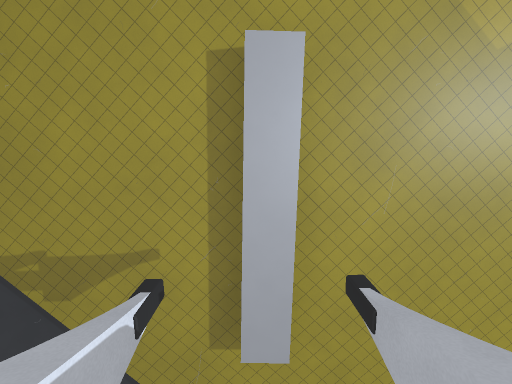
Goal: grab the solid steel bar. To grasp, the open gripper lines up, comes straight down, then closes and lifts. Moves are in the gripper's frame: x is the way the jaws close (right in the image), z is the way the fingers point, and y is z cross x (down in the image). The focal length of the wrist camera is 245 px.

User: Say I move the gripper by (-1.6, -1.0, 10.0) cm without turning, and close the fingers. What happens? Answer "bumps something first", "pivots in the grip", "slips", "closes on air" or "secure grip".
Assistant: bumps something first

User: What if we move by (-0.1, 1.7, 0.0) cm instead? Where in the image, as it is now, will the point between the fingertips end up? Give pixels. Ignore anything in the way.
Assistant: (254, 319)

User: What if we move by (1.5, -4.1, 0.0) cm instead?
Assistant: (288, 195)

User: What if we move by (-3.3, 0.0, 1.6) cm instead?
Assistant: (189, 270)

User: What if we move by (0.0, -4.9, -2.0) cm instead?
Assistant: (253, 183)

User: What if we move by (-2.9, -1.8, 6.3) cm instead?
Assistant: (211, 214)

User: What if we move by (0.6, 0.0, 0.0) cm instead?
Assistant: (269, 285)

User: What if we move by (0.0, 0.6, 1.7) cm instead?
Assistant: (255, 278)
